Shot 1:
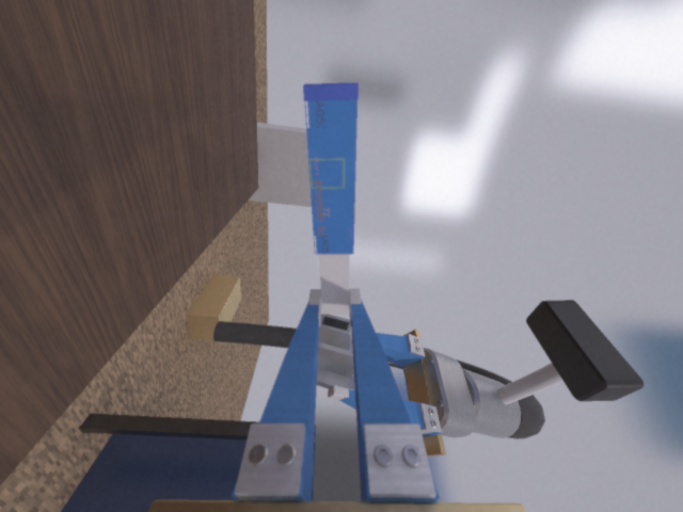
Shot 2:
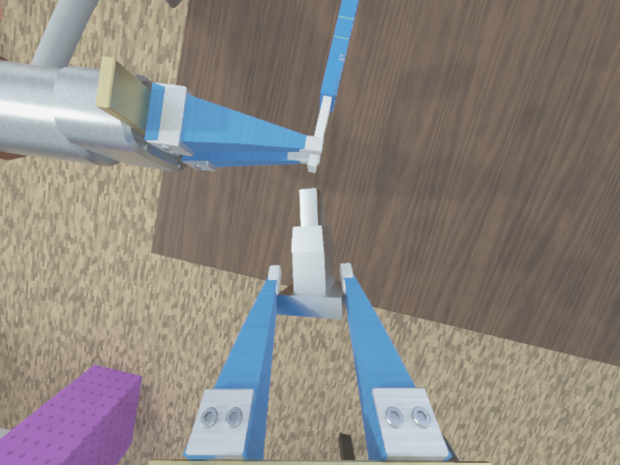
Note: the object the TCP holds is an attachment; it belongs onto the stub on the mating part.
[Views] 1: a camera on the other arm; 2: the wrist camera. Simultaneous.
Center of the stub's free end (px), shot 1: (335, 311)
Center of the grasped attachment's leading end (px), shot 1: (335, 323)
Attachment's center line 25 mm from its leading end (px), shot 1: (336, 341)
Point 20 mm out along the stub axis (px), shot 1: (336, 335)
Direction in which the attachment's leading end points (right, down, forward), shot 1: [-0.03, -0.70, -0.72]
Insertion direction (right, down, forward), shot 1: [-0.02, -0.86, -0.51]
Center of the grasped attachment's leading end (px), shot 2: (312, 191)
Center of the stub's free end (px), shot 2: (311, 169)
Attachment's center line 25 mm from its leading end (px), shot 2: (313, 231)
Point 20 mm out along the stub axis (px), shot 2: (304, 200)
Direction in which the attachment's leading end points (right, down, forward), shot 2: [-0.04, -1.00, 0.00]
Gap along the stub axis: 13.2 mm
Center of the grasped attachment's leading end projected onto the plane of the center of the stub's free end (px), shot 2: (317, 170)
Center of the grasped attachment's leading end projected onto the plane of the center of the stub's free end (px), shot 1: (335, 307)
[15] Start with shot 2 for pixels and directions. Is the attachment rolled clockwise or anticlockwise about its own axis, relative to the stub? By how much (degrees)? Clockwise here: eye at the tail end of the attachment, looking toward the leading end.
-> Anticlockwise, 14.9°
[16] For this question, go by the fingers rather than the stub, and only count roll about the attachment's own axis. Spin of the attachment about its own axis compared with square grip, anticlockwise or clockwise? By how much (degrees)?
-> Anticlockwise, 14.9°
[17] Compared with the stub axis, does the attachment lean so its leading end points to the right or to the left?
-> Left
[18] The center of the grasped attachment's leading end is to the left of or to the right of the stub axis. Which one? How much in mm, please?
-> Right, 3.5 mm
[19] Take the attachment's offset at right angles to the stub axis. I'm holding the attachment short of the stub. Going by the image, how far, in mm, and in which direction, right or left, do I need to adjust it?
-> 3.5 mm, left
